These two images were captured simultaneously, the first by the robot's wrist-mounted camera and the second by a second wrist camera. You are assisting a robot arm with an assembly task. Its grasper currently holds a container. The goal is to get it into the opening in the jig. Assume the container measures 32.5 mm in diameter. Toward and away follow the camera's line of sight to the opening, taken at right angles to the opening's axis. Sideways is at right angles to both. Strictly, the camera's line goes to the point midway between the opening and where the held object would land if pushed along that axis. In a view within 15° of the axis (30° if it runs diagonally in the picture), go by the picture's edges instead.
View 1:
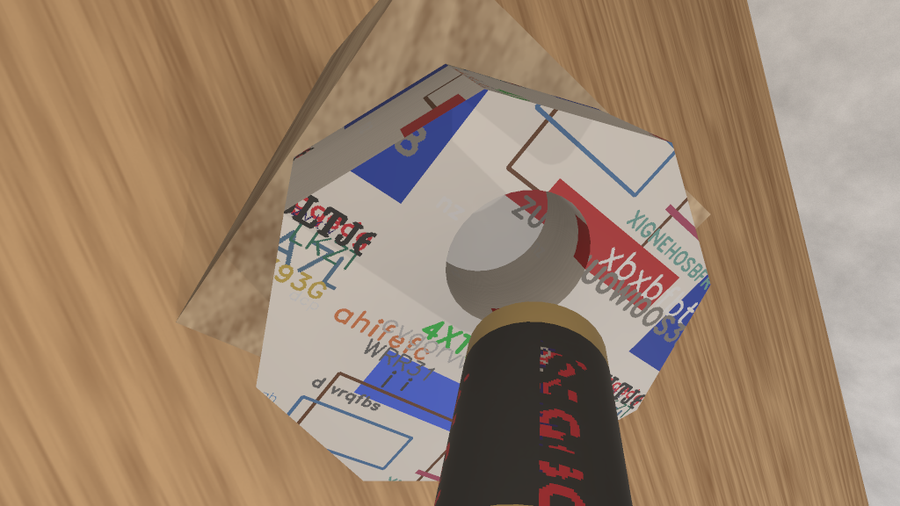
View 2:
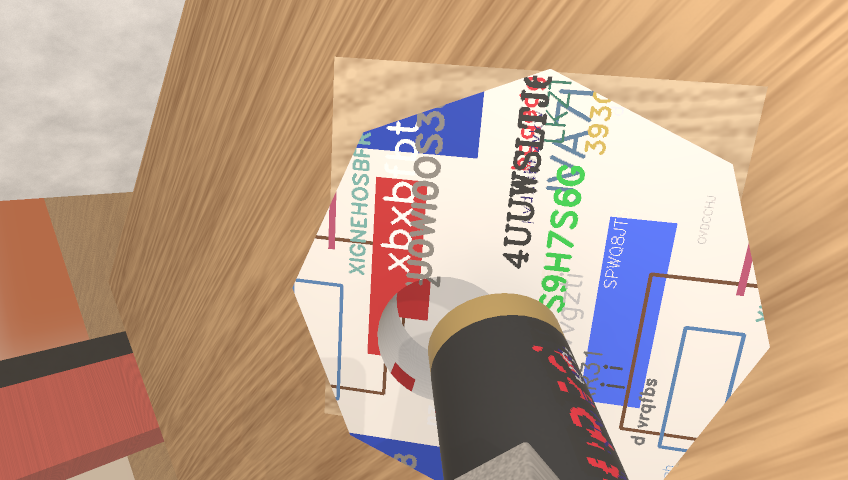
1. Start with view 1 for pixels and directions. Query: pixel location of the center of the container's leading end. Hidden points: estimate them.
(535, 352)
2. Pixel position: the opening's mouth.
(519, 261)
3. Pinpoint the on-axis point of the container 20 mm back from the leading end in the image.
(534, 416)
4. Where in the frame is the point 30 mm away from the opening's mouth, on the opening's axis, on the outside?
(570, 333)
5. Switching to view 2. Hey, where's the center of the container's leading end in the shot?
(492, 340)
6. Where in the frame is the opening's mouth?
(444, 341)
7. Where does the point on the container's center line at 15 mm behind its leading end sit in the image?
(506, 387)
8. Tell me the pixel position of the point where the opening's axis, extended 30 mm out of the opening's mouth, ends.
(429, 398)
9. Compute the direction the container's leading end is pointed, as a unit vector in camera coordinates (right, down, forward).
[-0.08, -0.54, 0.84]
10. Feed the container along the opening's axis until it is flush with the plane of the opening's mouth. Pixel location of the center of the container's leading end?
(494, 314)
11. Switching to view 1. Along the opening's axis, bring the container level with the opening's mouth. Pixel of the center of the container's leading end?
(513, 314)
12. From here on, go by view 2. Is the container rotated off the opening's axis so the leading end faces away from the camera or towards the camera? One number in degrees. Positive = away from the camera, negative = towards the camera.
-17
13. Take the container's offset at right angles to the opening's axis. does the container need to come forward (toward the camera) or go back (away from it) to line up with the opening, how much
back, 10.4 mm
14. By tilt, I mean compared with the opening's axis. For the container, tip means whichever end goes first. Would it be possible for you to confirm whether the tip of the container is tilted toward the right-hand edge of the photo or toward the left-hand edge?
It is tilted toward the left-hand edge.
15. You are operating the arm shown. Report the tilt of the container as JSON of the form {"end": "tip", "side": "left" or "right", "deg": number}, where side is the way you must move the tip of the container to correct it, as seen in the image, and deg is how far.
{"end": "tip", "side": "right", "deg": 15}
